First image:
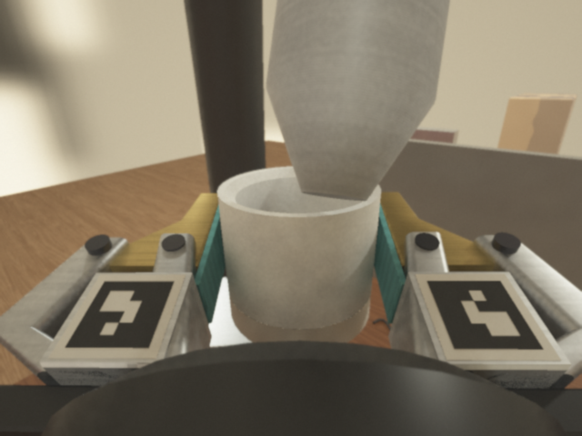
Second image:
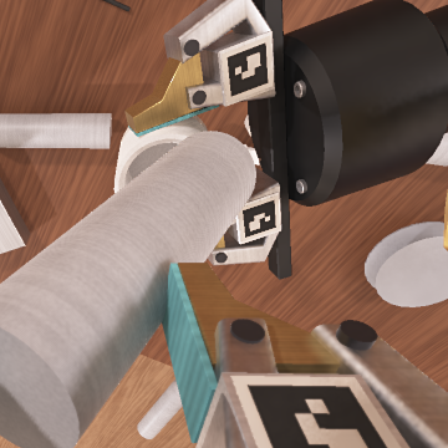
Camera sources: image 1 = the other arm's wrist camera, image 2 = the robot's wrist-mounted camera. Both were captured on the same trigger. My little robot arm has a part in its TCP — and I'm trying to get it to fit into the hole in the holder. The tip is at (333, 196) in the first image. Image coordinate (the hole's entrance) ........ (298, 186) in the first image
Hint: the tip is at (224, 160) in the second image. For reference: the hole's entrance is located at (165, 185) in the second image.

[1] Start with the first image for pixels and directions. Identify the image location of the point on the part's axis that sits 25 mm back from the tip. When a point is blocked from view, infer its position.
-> (354, 45)

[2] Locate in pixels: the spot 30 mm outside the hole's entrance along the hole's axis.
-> (297, 36)

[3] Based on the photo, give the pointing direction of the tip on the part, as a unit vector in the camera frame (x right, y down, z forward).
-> [-0.13, 0.99, 0.02]

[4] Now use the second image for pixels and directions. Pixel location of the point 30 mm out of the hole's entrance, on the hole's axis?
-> (167, 227)

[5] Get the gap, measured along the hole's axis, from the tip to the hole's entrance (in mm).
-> 4.3 mm

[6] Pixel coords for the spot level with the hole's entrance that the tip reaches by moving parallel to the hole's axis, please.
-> (222, 155)

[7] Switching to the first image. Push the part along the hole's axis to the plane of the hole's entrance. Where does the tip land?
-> (332, 220)

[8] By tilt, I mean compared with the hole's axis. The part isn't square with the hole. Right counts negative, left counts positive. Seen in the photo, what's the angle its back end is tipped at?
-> -7°

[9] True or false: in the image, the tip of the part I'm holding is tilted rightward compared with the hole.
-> False

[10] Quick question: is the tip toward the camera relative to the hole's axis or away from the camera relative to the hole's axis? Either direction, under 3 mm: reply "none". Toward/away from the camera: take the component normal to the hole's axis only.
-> Toward

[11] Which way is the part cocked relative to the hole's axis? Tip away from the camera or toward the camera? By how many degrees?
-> Toward, 22°

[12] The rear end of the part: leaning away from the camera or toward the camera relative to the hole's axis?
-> Away

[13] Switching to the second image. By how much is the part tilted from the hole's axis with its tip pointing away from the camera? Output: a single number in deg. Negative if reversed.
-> 9

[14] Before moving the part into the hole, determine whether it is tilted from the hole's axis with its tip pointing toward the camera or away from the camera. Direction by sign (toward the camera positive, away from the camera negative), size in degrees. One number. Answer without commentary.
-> -9
